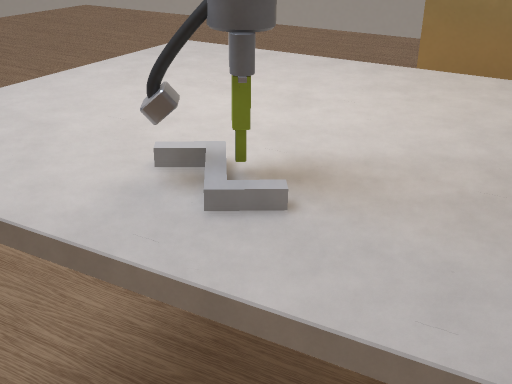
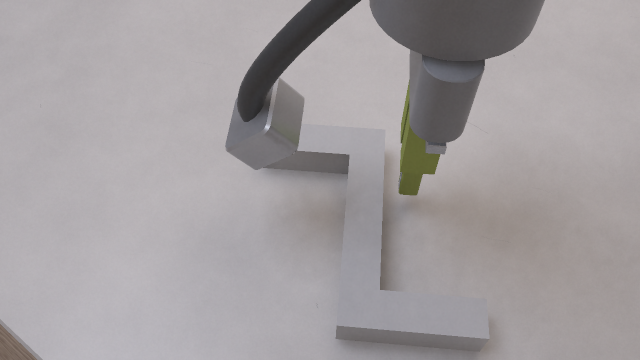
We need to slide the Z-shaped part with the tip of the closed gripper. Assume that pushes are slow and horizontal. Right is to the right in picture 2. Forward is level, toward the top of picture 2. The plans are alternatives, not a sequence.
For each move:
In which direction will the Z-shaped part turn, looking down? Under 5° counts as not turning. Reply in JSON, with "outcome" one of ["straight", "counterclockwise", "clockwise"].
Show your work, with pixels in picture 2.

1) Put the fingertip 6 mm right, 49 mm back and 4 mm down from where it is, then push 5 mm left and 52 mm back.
Center of mass: [362, 226]
Path: [424, 261] to [424, 349]
Looking along the push, its line passes 38 mm left of the center of mass.
Pushing on the left turns it clockwise.
Answer: {"outcome": "clockwise"}

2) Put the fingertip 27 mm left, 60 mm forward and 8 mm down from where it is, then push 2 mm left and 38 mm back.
Center of mass: [362, 226]
Path: [361, 122] to [360, 166]
Looking along the push, its line passes 2 mm right of the center of mass.
That leaves almost no lever to turn it.
Answer: {"outcome": "straight"}

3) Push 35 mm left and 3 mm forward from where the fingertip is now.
Center of mass: [362, 226]
Path: [407, 187] to [352, 183]
Looking along the push, its line passes 29 mm right of the center of mass.
Pushing on the right turns it counterclockwise.
Answer: {"outcome": "counterclockwise"}

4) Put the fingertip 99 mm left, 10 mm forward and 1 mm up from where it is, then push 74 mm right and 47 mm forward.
Center of mass: [362, 226]
Path: [252, 174] to [364, 117]
Looking along the push, its line passes 68 mm left of the center of mass.
Pushing on the left turns it clockwise.
Answer: {"outcome": "clockwise"}

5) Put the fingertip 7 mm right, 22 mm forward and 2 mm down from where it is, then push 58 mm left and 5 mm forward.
Center of mass: [362, 226]
Path: [415, 161] to [328, 154]
Looking along the push, its line passes 51 mm right of the center of mass.
Pushing on the right turns it counterclockwise.
Answer: {"outcome": "counterclockwise"}
